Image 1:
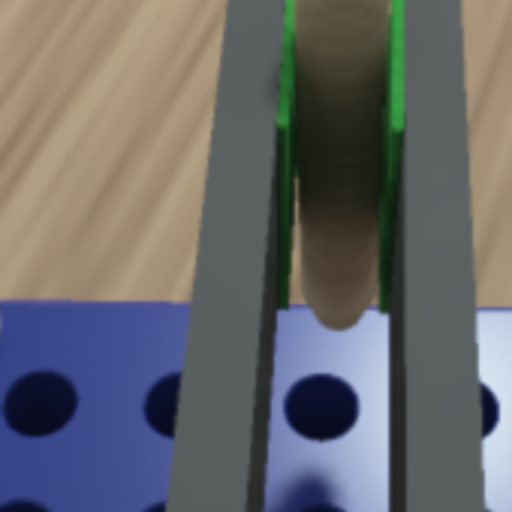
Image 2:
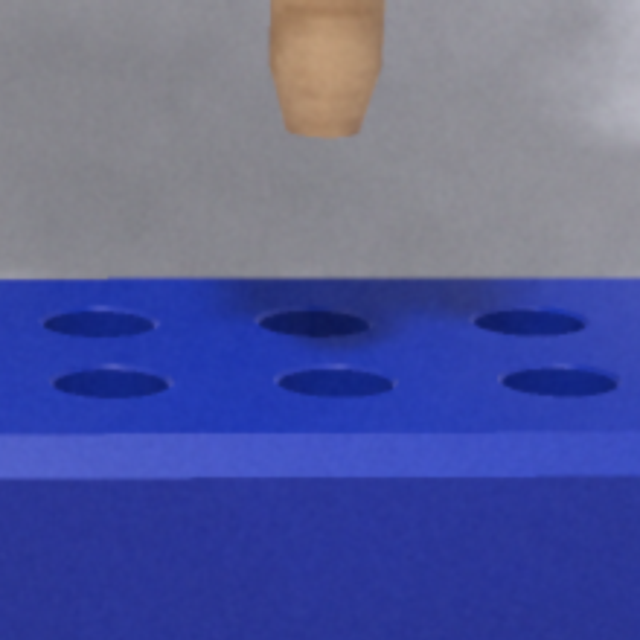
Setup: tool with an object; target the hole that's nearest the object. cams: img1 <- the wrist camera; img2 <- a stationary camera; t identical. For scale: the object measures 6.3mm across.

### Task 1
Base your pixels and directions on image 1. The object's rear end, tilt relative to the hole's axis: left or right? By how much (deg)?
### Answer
left, 1 deg

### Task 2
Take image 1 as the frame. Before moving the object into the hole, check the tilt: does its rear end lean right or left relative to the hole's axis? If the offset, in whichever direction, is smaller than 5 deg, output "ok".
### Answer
ok

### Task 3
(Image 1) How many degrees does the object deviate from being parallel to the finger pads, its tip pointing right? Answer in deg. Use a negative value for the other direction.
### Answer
1

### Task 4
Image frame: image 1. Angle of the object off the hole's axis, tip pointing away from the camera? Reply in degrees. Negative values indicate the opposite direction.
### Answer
2

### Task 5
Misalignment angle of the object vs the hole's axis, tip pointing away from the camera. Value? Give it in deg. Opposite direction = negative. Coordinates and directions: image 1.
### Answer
2

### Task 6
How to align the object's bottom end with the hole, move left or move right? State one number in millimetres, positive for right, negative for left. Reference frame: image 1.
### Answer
-1

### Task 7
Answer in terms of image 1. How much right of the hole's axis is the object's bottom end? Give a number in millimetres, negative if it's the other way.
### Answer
1

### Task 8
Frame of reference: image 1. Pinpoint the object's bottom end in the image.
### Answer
(338, 309)

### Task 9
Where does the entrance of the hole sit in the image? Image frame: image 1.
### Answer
(321, 406)

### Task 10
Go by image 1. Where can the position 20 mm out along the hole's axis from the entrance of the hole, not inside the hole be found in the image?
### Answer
(325, 277)

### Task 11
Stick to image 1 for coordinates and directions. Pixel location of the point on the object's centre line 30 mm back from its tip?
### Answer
(340, 77)

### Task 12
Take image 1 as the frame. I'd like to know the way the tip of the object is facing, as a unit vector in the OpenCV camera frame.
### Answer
[0.00, 0.69, 0.72]

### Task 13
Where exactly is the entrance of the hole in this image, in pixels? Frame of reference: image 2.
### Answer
(335, 380)

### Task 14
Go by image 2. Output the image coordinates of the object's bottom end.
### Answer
(322, 130)

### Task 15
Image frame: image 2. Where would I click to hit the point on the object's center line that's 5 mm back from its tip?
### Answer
(326, 41)

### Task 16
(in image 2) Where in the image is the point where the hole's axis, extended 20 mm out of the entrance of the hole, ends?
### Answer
(345, 33)

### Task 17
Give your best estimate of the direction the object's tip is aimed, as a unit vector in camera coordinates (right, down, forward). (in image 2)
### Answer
[-0.03, 0.96, 0.29]

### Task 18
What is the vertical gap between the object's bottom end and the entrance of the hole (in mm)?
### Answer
15 mm

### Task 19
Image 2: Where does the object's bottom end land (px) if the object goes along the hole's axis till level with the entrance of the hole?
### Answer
(315, 383)

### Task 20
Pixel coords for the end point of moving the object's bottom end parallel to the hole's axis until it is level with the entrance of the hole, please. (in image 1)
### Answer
(334, 401)

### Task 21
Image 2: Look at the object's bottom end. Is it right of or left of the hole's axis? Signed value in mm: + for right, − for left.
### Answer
-1

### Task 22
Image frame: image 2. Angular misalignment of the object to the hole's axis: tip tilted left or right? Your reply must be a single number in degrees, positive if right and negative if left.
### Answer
-1
